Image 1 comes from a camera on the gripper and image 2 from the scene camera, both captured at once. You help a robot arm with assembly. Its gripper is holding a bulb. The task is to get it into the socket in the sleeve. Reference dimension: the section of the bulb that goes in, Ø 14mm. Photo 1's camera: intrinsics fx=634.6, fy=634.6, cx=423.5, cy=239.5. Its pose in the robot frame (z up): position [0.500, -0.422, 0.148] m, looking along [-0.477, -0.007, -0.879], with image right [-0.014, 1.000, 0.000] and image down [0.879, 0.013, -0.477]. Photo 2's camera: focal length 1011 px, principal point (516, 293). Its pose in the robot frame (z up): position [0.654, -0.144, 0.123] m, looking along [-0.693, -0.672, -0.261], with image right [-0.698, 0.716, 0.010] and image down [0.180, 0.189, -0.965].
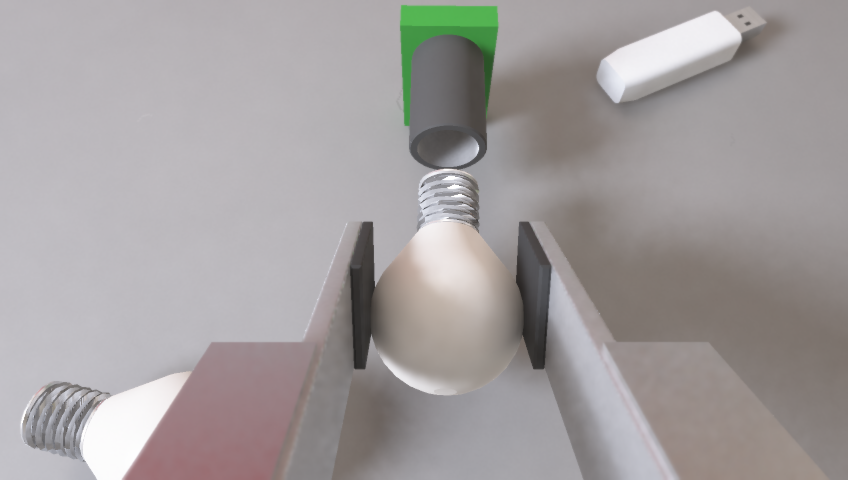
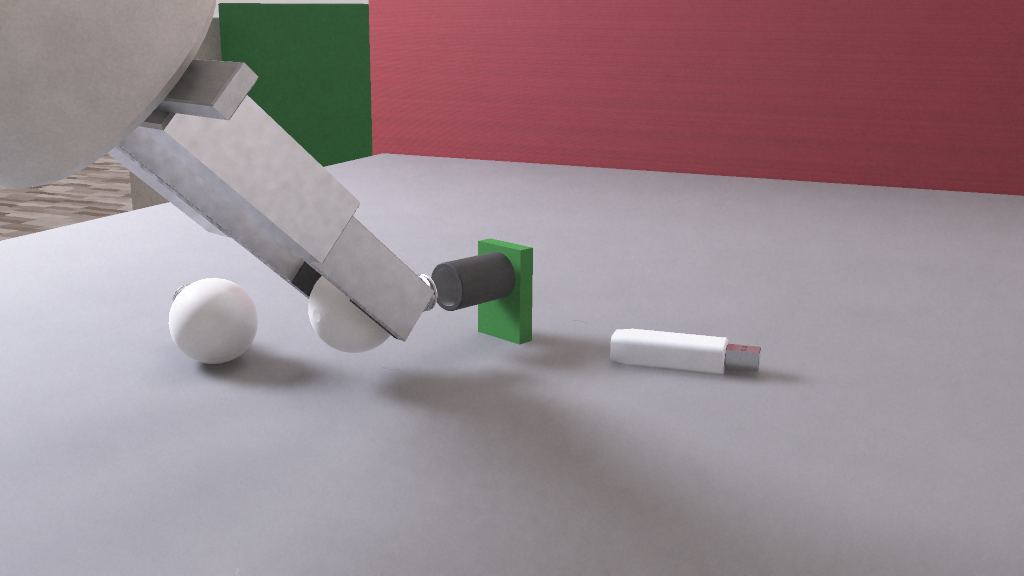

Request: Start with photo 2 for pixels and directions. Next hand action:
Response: It's lined up and straight, so guide it straight in.
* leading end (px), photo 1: (448, 184)
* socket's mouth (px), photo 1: (448, 149)
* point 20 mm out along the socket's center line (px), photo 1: (448, 222)
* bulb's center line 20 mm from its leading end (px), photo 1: (447, 262)
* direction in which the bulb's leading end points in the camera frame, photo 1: [0.03, -0.87, 0.48]
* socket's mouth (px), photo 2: (446, 287)
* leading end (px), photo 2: (426, 292)
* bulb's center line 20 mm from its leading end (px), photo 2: (382, 301)
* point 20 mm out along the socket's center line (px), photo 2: (404, 296)
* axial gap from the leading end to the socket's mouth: 10 mm
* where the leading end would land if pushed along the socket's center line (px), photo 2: (446, 287)
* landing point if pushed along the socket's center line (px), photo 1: (448, 149)
